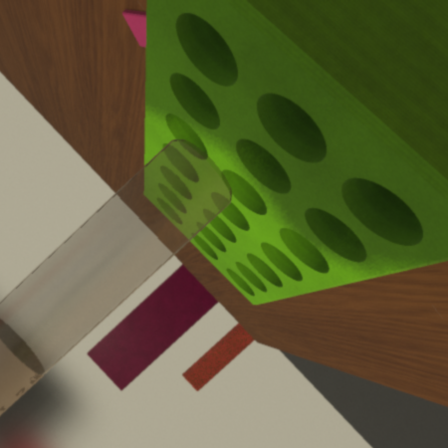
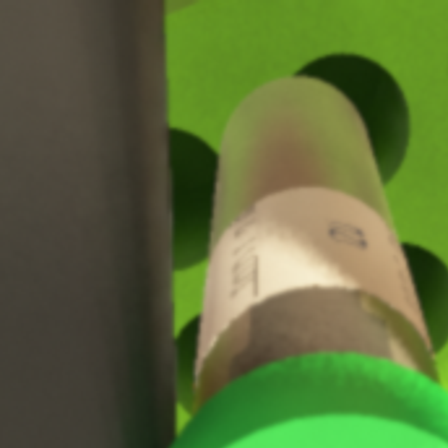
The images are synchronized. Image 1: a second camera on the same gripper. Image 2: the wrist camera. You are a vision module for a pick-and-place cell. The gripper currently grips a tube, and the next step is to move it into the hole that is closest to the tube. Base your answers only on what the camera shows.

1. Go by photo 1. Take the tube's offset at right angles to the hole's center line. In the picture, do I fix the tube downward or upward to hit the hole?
Fix it downward in the picture.
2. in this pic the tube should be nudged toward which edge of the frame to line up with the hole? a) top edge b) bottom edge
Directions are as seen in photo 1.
b
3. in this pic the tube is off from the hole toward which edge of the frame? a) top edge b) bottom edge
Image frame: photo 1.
a
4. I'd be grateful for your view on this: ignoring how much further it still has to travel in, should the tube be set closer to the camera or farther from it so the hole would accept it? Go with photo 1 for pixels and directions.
farther
